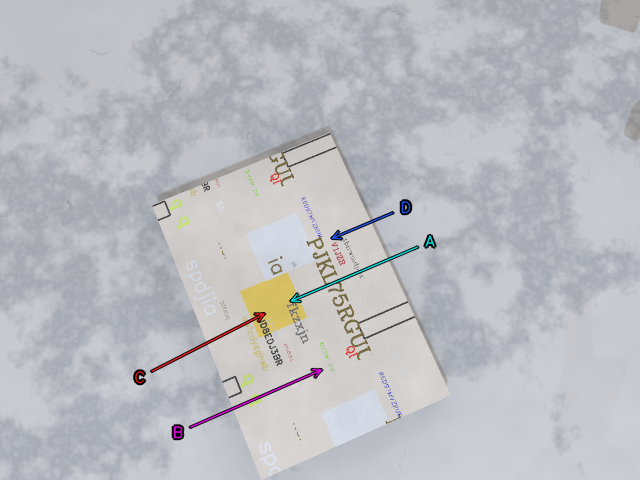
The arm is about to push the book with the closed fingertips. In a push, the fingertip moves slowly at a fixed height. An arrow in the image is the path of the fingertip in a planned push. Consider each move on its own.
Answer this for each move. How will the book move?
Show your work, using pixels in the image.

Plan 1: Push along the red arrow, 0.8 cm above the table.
Center of mass: (297, 299)
Path: (151, 371) to (263, 313)
Looking along the push, its line passes 0.2 cm left of the center of mass.
That leaves almost no lever to turn it.
Answer: It slides along with almost no turn.

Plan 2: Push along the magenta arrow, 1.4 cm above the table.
Center of mass: (297, 299)
Path: (190, 427) to (321, 370)
Looking along the push, its line passes 4.6 cm right of the center of mass.
Pushing on the right turns it counterclockwise.
Answer: It slides, and turns counterclockwise by about 30° (seen from above).
